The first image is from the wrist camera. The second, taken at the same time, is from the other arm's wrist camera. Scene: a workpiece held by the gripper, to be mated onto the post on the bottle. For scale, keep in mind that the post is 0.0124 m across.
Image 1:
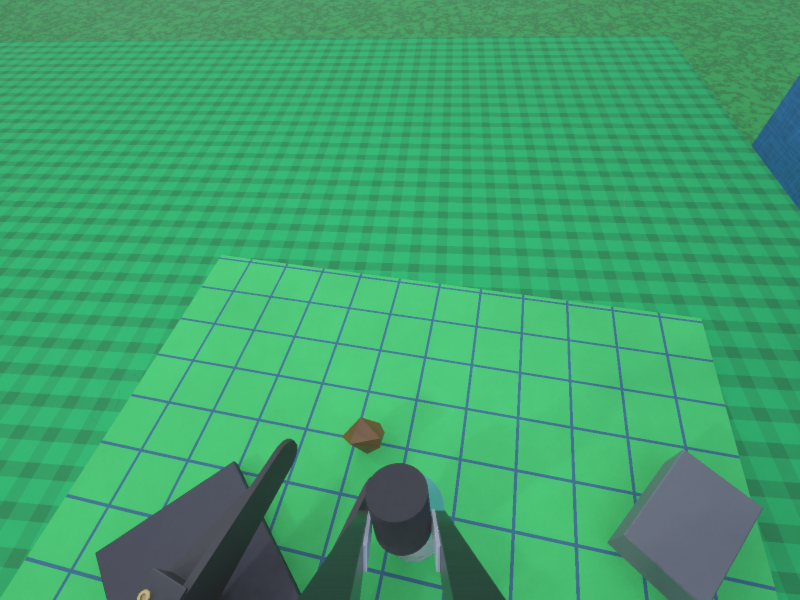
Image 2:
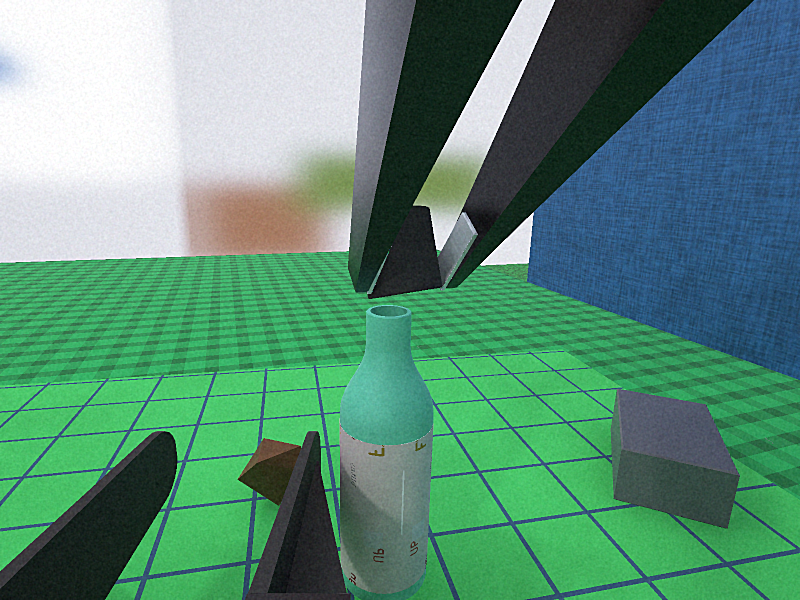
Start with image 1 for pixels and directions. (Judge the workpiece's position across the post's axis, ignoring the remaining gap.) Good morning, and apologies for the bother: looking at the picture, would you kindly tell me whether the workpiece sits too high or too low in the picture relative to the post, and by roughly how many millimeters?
Too low, by 13 mm
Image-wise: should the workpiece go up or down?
Up
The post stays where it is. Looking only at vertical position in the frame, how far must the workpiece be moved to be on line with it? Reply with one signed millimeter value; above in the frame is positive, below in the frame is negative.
+13 mm
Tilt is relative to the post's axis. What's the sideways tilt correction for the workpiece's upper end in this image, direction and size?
Right, 4°
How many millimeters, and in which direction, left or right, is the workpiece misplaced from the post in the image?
2 mm, left
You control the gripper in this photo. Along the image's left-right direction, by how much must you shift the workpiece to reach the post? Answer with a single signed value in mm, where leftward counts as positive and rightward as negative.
-2 mm
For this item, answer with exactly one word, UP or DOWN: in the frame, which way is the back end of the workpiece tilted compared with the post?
UP
